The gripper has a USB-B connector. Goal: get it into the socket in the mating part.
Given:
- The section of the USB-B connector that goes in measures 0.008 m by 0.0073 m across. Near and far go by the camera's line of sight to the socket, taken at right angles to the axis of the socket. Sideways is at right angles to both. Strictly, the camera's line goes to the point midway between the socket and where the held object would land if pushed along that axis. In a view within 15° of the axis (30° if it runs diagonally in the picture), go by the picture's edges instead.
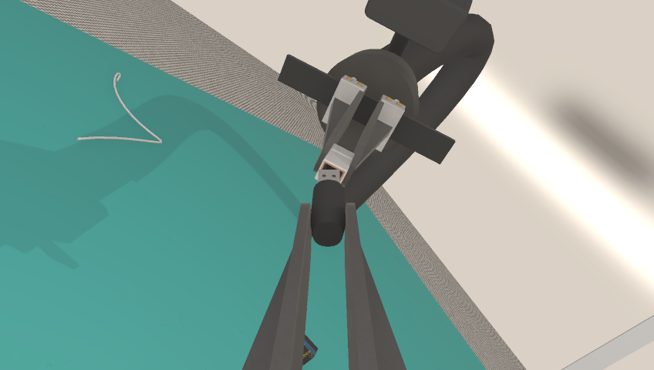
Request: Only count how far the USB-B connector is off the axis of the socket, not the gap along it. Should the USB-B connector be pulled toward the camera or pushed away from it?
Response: pushed

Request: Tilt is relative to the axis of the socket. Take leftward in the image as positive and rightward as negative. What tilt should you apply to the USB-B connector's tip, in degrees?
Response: -12°

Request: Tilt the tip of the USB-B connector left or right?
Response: Right

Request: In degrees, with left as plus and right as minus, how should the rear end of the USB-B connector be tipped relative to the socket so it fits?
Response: +12°

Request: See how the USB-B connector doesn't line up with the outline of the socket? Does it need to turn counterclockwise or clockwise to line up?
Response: clockwise

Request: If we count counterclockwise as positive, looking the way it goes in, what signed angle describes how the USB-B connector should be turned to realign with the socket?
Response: -24°

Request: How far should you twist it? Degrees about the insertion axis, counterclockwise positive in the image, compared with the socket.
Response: -24
